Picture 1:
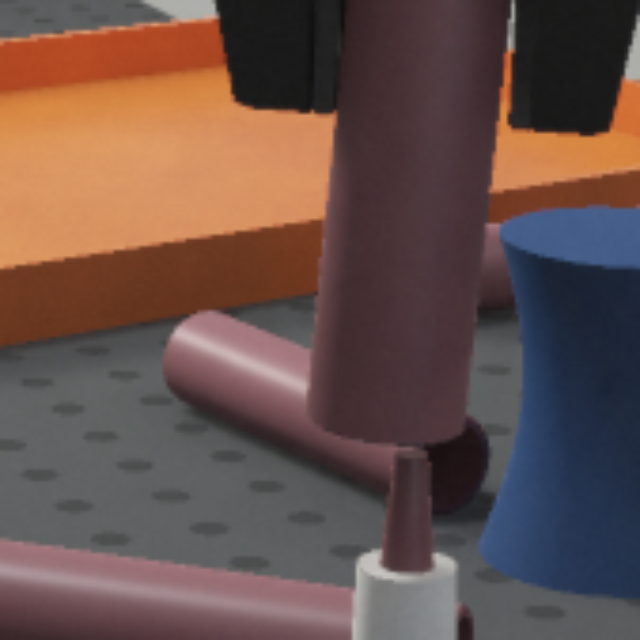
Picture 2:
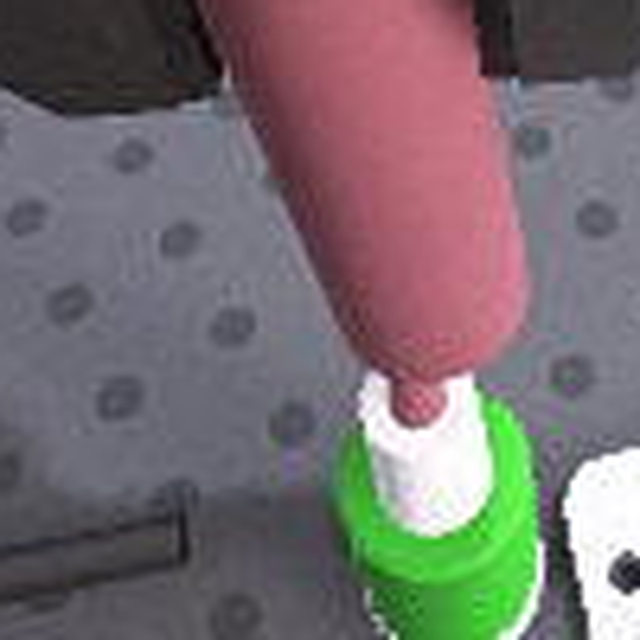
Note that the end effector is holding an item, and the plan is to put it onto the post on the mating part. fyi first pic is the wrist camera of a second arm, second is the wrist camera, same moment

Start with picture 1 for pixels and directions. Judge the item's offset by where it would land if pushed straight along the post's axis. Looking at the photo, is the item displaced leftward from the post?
Yes

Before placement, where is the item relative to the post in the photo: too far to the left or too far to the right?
It's too far to the left.

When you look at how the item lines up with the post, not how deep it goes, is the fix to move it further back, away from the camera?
Yes

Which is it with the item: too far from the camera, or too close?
Too close to the camera, 1.6 mm.

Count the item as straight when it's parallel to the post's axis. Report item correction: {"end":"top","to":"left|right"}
{"end":"top","to":"left"}

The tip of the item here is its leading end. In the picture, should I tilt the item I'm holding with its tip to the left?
No
